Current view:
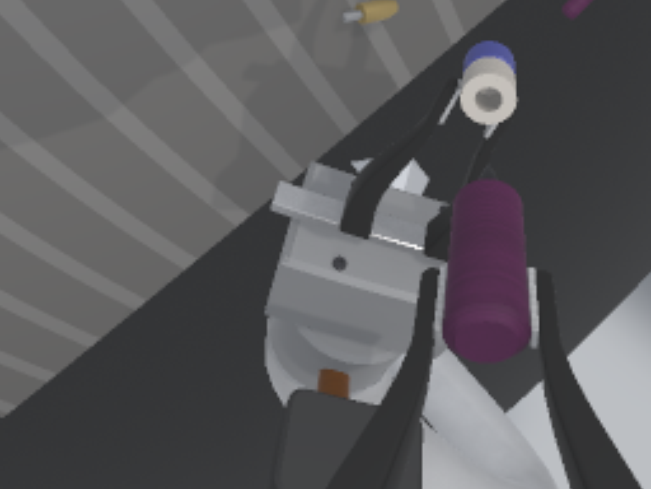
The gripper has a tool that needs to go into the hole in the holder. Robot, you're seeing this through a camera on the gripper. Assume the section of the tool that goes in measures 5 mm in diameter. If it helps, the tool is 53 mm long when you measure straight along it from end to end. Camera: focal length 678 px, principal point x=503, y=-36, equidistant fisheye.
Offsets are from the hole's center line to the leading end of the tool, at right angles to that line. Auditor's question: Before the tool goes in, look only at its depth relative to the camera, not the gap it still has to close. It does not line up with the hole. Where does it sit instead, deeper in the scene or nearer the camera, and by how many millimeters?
Deeper in the scene, 4 mm
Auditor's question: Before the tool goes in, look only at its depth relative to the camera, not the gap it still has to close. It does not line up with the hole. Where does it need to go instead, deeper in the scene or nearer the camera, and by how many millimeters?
Nearer the camera, 4 mm
